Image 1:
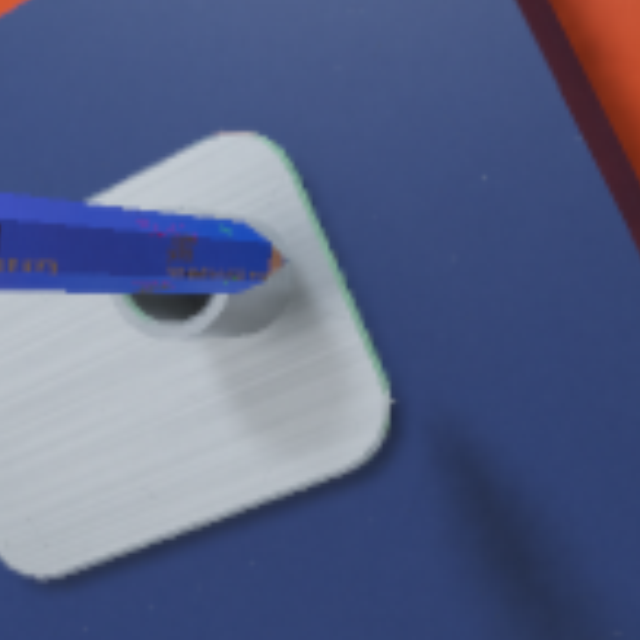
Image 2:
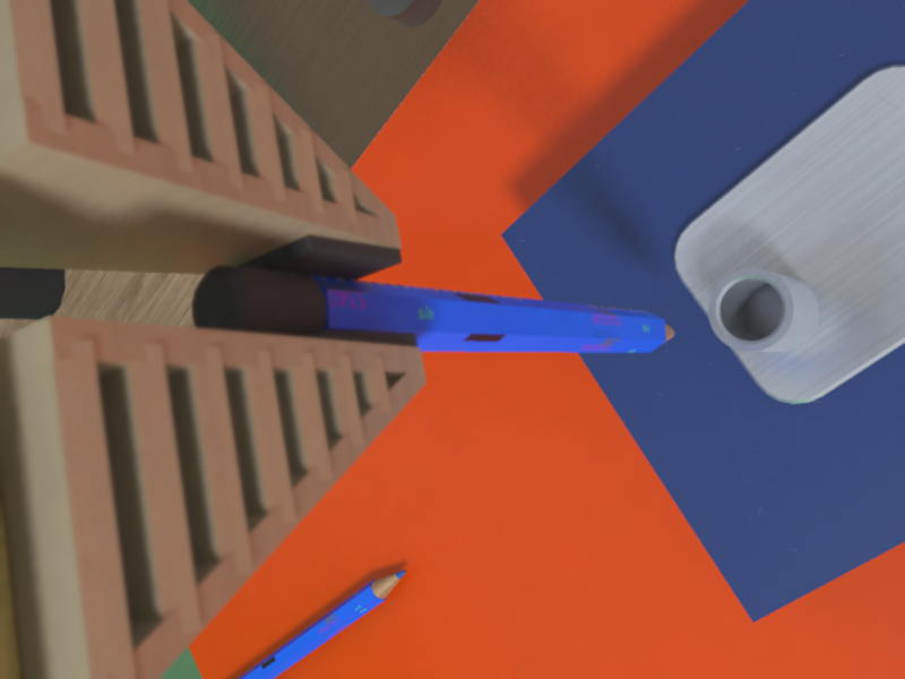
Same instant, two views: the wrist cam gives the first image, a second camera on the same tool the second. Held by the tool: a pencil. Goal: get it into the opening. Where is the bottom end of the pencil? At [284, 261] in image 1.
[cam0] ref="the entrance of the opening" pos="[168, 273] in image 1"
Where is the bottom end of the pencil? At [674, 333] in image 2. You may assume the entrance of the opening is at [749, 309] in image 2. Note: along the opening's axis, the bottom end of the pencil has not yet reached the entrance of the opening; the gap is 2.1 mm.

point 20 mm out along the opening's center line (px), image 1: [105, 270]
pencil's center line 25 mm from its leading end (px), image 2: [632, 331]
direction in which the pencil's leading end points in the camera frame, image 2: [0.58, 0.01, 0.82]
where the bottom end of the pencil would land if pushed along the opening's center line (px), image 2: [677, 333]
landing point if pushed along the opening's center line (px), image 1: [289, 261]
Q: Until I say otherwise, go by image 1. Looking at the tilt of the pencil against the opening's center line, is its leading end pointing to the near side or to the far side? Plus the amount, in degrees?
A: 0°
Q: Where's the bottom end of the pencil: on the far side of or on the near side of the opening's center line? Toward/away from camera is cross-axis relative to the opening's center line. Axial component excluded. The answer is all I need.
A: near side
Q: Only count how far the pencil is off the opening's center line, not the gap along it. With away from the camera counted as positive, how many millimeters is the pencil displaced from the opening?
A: -17.9 mm
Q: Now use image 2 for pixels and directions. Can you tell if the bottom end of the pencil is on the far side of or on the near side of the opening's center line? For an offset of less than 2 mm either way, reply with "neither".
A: far side
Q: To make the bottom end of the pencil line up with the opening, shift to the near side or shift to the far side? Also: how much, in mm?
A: 16.6 mm to the near side
